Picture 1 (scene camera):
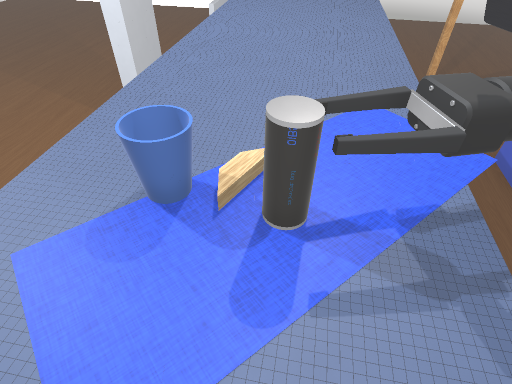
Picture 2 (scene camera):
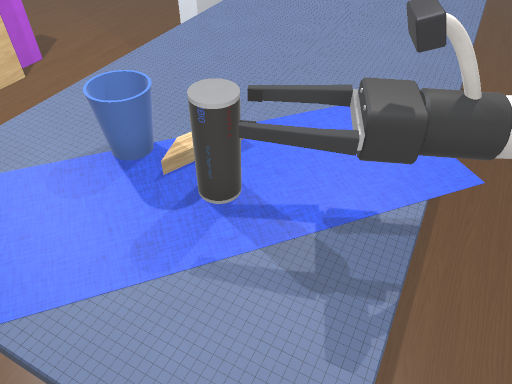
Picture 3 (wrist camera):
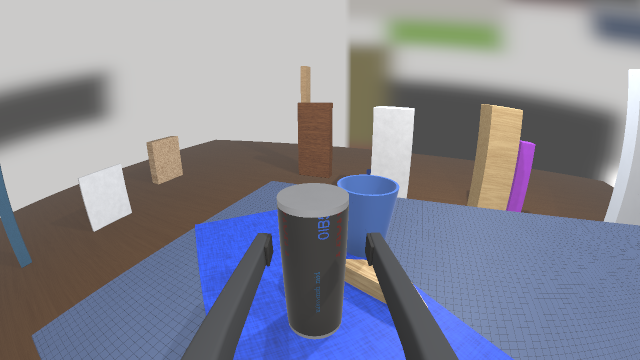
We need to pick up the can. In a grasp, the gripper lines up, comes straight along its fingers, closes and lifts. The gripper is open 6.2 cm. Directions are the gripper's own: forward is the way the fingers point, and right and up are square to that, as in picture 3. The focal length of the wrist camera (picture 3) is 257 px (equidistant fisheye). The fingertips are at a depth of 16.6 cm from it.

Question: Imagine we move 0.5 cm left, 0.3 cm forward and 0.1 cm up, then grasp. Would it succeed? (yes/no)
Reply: no

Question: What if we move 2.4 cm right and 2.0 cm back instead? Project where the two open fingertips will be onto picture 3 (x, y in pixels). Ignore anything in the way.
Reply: (307, 261) and (408, 257)

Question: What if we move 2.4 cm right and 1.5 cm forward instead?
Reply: (308, 231) and (393, 230)

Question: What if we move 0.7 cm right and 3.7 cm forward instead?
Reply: (288, 217) and (366, 217)

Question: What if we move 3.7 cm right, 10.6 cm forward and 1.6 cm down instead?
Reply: (324, 201) and (381, 200)
